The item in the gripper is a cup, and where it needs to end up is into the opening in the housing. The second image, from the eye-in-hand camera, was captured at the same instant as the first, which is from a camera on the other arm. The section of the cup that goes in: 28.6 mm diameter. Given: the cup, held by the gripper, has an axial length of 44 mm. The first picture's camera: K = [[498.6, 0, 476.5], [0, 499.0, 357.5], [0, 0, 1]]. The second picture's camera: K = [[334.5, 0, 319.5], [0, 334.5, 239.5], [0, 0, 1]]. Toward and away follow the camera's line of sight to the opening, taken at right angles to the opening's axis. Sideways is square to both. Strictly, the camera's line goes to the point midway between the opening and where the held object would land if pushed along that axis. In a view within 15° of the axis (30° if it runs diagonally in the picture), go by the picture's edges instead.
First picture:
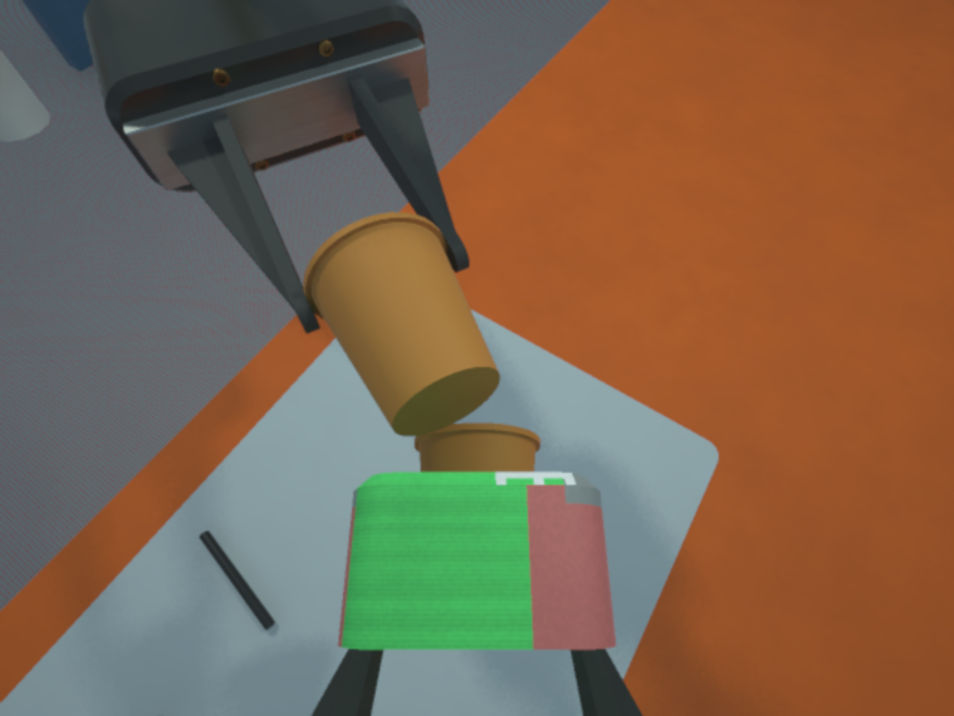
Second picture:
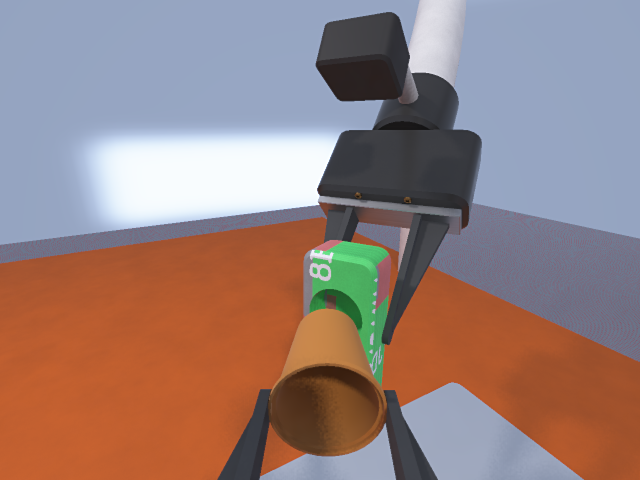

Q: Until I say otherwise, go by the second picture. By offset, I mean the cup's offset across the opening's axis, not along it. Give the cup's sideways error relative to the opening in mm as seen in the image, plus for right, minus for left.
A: +4 mm
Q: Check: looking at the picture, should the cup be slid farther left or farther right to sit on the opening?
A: Farther left
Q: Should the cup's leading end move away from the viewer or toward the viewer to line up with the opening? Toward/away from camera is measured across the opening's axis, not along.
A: Away
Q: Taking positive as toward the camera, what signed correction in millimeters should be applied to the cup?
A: -7 mm
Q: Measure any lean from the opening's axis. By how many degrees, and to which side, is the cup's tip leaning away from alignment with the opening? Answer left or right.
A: 24 degrees, left
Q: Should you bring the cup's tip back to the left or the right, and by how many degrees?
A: The right, 24°
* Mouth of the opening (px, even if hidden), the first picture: (477, 503)
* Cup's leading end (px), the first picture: (447, 403)
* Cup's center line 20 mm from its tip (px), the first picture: (413, 339)
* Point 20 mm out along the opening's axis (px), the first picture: (477, 418)
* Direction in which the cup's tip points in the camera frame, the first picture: [0.46, 0.78, -0.43]
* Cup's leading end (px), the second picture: (327, 335)
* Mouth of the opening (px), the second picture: (334, 316)
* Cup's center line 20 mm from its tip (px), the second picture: (327, 364)
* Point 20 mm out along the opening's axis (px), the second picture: (316, 334)
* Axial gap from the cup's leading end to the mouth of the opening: 23 mm
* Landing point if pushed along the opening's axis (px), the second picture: (347, 314)
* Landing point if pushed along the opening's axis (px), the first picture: (445, 501)
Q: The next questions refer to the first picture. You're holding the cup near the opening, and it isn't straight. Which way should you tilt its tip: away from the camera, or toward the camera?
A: away
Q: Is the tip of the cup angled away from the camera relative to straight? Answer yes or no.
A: no
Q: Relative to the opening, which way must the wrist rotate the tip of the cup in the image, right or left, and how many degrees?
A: Left, 27 degrees
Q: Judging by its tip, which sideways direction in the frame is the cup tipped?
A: Right
